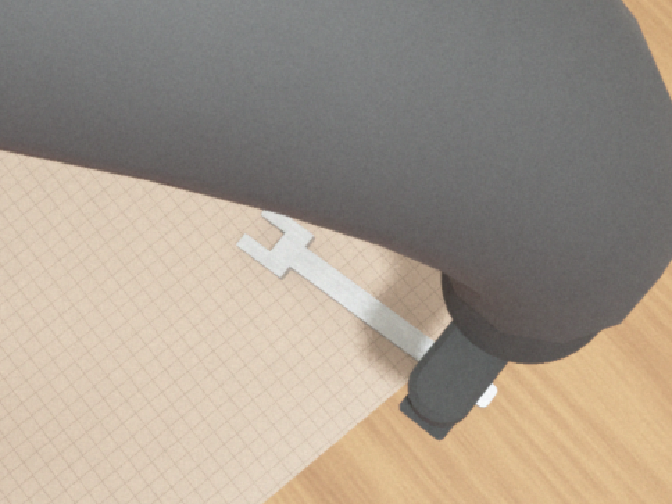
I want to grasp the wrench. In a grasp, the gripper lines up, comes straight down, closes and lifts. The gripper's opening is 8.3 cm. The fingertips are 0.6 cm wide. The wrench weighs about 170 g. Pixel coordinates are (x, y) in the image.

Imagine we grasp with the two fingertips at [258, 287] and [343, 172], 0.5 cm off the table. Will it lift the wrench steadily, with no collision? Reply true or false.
true
